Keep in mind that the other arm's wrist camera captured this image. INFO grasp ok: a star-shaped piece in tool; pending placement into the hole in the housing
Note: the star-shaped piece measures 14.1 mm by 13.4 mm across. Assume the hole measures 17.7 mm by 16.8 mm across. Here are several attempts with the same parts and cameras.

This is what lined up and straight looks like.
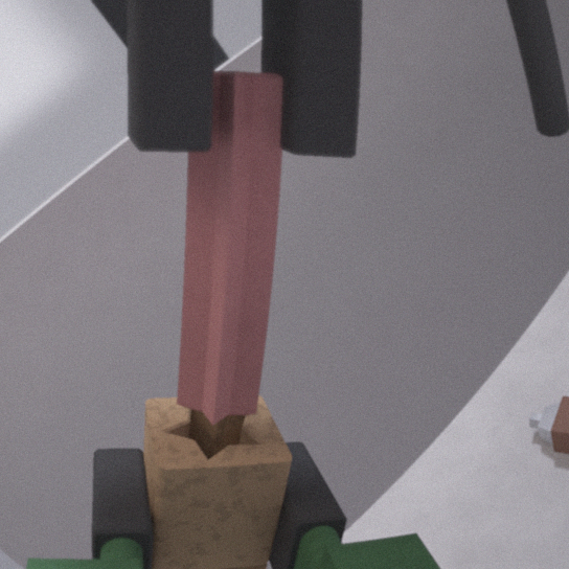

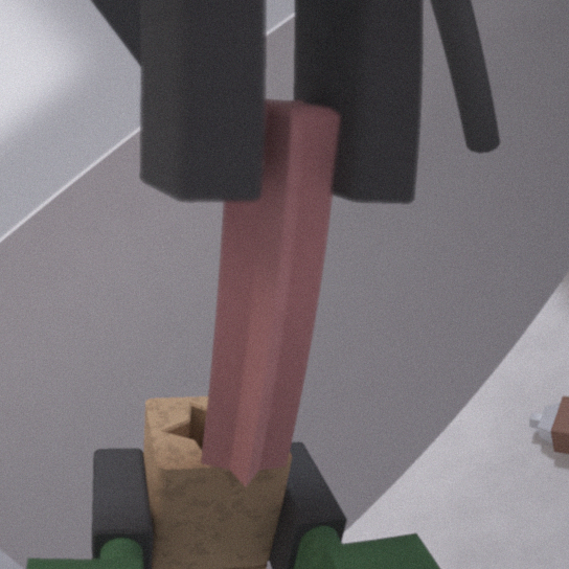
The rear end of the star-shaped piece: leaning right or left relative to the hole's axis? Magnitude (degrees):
1 deg right

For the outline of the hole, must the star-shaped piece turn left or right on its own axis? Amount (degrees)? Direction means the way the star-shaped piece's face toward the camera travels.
8 deg left

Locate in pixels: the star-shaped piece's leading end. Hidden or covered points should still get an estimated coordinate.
(242, 459)

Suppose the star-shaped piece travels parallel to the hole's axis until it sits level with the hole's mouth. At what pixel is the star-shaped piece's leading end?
(241, 465)

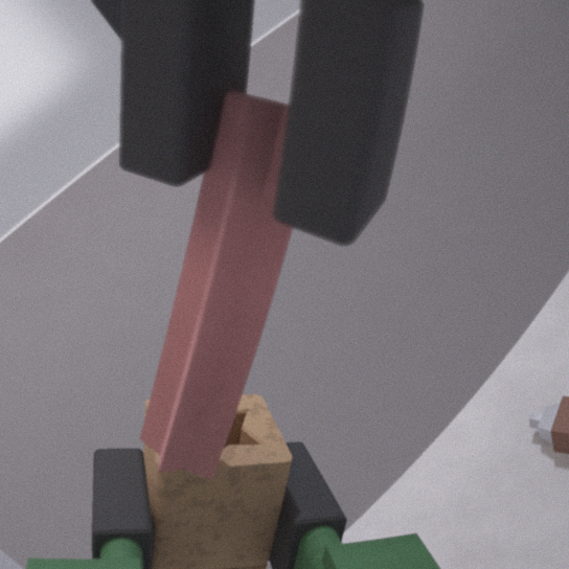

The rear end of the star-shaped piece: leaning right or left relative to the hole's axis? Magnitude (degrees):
10 deg right

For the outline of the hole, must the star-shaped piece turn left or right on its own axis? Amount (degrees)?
21 deg right

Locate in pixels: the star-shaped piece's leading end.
(181, 456)

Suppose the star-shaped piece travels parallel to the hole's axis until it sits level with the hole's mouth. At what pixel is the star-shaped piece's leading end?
(180, 466)

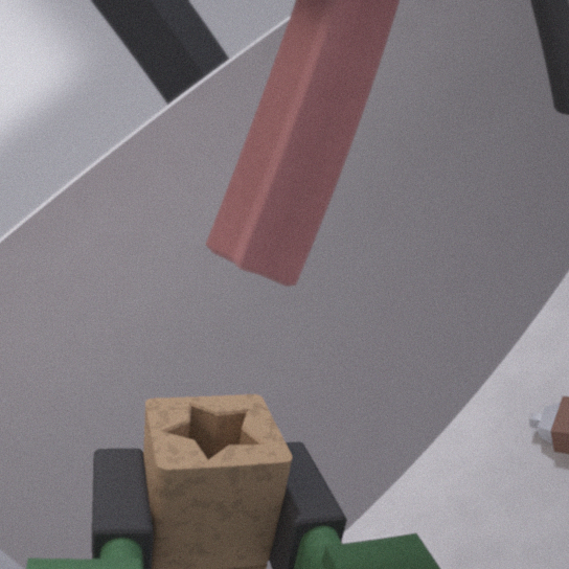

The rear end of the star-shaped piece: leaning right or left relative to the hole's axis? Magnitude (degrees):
18 deg right

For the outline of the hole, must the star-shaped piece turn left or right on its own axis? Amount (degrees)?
16 deg right

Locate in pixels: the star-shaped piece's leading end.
(252, 268)

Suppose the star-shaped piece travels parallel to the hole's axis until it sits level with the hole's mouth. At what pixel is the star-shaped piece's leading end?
(229, 465)

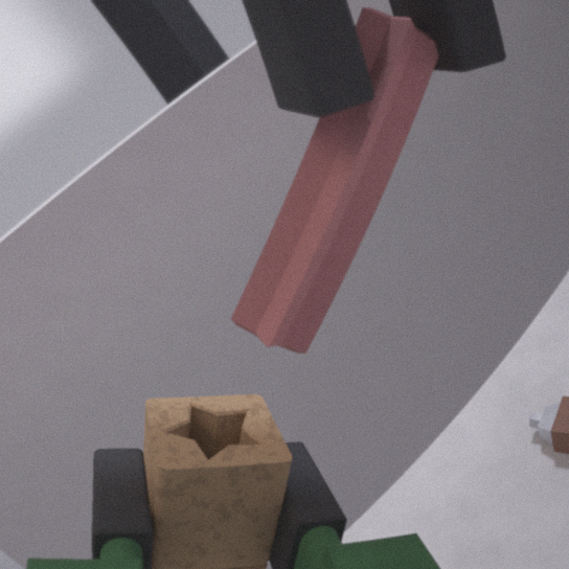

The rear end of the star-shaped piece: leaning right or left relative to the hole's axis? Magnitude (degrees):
20 deg right

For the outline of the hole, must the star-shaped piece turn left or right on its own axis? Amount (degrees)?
0 deg

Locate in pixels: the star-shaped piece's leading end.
(266, 335)

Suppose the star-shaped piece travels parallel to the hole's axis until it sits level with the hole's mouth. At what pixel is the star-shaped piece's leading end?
(254, 427)
